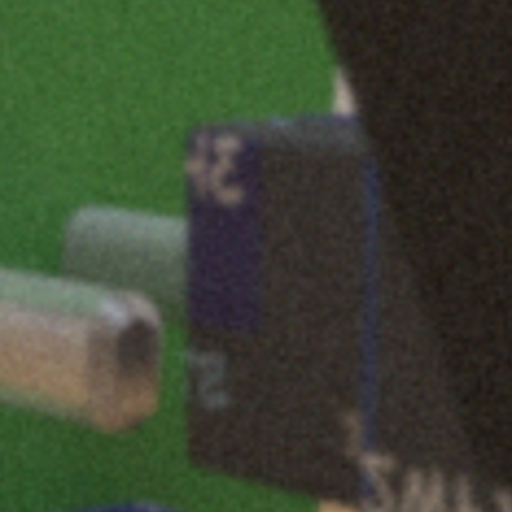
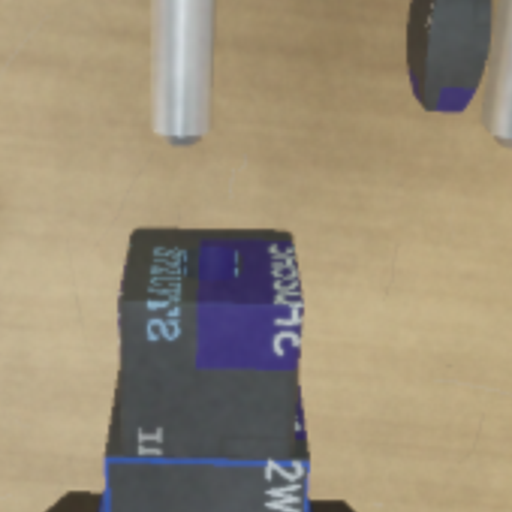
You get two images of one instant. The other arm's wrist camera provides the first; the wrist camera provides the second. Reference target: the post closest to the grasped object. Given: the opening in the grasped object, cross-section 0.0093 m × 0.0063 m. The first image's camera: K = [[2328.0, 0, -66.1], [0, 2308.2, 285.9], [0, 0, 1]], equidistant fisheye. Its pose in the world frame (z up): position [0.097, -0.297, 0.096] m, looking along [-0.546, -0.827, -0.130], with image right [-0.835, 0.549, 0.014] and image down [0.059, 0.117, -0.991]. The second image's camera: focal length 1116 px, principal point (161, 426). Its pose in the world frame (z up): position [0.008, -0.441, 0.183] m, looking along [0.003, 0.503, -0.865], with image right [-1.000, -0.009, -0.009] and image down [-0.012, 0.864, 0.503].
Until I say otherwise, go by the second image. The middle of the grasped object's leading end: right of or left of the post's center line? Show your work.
Leading end at (211, 262), post at (180, 137)
Gap along the axis ≈ 10.9 mm
Pushed straight on, it lands at (214, 155)
Its miss has a component of 34.4 px right
Scale that way ≈ 10.25 px/mm
Offset = 34.4 / 10.25 = 3.4 mm
Final answer: Right
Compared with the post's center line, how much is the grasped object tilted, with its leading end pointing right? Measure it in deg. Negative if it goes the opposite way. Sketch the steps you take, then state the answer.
Leading end at (211, 262)
20 mm back along its center line: (207, 435)
If it were straight, that would be at (205, 434)
The difference has a component of 1.5 px right
At about 9.17 px/mm, that's 1.5 / 9.17 = 0.2 mm
Its rear end leans asin(0.2 / 20) = 1° that way, so its leading end points left
Final answer: -1
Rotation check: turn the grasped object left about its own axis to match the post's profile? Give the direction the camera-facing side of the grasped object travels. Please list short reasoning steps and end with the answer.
Across its leading end, its midline runs from (124, 261) to (298, 264)
Matched to the post, that would run from (124, 262) to (298, 263)
So it's rolled about 2° left
Final answer: No
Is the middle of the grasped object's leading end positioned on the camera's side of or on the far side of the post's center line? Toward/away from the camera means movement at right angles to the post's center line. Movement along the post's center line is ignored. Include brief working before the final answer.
The second image: leading end at (211, 262), post at (180, 137)
The first image: leading end at (294, 285), post at (137, 366)
Let g be the gap along the axis, d the offset away from the second image's camera, and s the offset to the right in the second image
s ≈ 3.4 mm
In the second image it looks 12.2 mm out along the axis: 0.96 g - 0.27 d = 12.2
In the first image it looks -6.9 mm across the axis (down is positive): 0.96 d - 0.28 s = -6.9
Solving: g = 11.0 mm, d = -6.2 mm
Final answer: Camera's side
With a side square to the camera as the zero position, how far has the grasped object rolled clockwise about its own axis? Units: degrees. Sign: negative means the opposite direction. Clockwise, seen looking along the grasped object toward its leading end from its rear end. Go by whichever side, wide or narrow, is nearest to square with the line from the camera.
0
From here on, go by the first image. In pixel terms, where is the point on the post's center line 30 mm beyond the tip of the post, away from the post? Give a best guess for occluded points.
(484, 446)
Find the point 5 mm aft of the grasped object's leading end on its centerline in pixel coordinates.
(352, 294)
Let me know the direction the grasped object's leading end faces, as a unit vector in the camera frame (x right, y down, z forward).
[-0.56, -0.11, 0.82]
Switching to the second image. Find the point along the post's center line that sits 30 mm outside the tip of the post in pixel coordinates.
(176, 399)
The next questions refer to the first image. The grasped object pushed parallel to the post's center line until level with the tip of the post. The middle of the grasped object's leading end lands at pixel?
(179, 265)
